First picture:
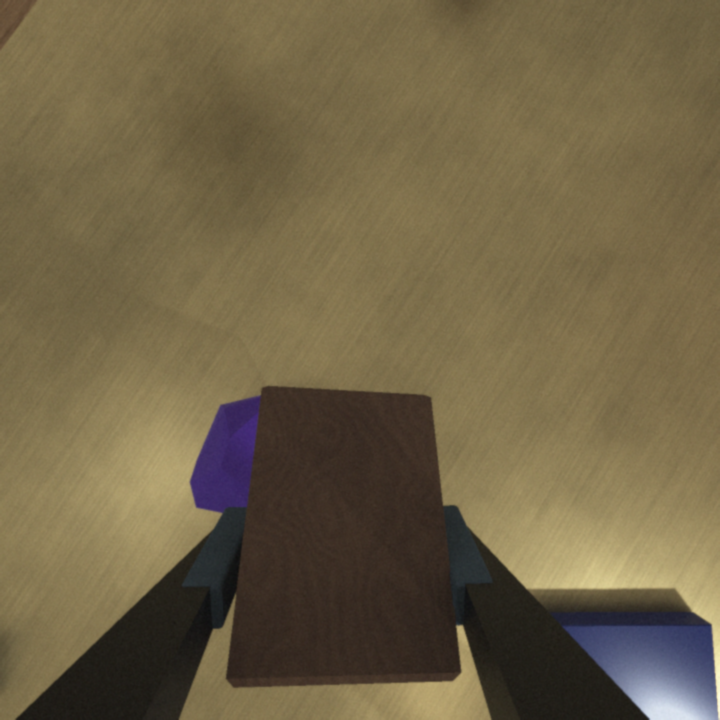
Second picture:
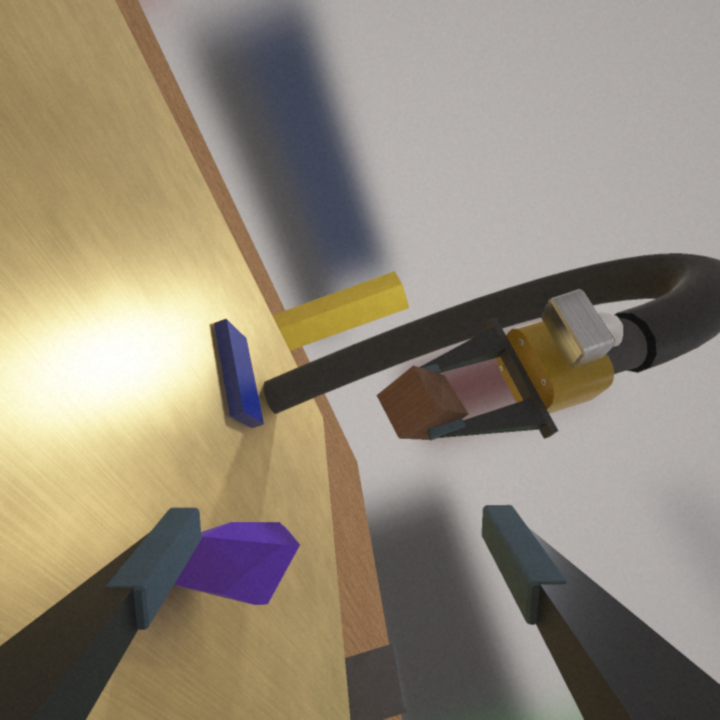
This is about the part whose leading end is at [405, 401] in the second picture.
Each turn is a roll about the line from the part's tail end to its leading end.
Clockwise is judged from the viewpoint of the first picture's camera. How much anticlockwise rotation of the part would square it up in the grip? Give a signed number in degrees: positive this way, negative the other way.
7
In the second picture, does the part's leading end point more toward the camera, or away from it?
Toward
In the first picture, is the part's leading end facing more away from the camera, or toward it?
Away
